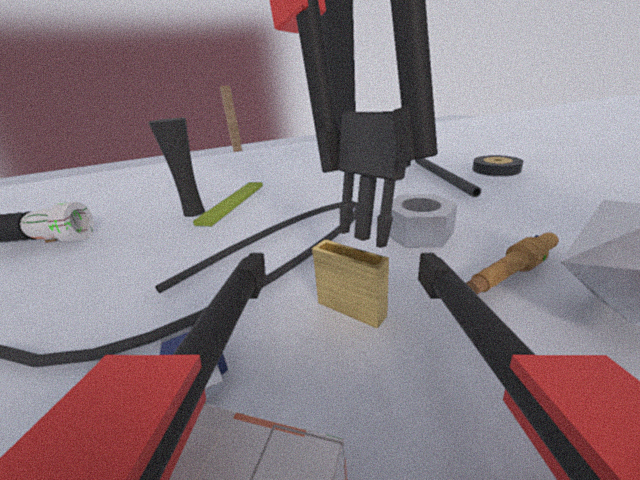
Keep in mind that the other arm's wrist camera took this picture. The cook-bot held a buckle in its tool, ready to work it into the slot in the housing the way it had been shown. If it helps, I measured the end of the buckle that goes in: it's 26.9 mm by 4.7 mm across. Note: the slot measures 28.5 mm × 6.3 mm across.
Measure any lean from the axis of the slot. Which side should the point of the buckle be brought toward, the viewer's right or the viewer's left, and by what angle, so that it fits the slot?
The viewer's right, 7°

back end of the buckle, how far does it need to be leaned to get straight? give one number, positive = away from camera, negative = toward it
-9°

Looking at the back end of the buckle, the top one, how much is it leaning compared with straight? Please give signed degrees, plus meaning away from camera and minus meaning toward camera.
+9°

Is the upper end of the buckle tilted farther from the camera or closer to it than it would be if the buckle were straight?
farther

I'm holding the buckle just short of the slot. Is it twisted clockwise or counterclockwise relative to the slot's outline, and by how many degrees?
Clockwise, 11 degrees.

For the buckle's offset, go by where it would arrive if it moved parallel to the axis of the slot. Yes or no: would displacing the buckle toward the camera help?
Yes

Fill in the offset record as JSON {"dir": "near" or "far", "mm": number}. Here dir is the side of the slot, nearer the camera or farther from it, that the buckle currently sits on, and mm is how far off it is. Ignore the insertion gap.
{"dir": "far", "mm": 9}

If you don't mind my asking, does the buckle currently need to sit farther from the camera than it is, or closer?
closer

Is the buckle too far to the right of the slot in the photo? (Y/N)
Y

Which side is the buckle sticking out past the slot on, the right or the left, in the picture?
right

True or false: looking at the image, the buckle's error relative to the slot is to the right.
True
